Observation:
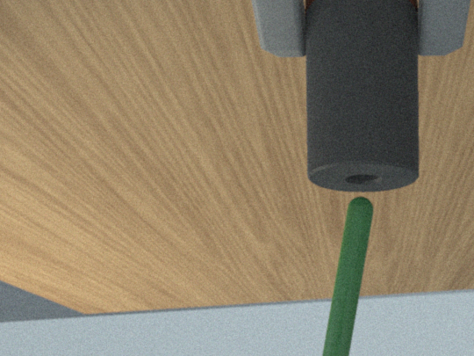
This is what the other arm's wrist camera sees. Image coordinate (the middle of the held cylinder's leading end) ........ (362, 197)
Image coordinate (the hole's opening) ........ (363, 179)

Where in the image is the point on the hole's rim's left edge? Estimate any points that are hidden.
(347, 179)

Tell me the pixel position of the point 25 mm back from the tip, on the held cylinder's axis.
(338, 338)

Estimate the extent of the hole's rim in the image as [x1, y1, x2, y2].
[347, 175, 379, 183]

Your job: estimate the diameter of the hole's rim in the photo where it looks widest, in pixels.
32 px

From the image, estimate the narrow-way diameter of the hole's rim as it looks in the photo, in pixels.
8 px

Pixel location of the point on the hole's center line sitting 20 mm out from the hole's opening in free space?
(364, 294)

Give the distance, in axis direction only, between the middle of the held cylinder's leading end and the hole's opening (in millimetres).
3.1 mm

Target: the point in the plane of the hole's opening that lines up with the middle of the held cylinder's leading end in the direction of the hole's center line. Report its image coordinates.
(362, 179)

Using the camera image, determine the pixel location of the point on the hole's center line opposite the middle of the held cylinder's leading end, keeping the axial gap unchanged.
(363, 197)

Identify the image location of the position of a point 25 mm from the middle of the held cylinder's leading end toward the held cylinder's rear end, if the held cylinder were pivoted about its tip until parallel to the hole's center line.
(364, 340)

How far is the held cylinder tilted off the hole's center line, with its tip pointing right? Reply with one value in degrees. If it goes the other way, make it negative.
10

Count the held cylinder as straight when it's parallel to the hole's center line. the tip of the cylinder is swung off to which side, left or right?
right

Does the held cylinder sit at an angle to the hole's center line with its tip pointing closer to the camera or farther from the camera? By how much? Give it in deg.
Farther, 1 degree

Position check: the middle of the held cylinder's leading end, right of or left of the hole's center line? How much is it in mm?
Left, 0.2 mm

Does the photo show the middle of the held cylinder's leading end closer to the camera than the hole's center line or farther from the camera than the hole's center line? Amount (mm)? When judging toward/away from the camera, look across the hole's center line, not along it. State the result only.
Closer, 0.2 mm
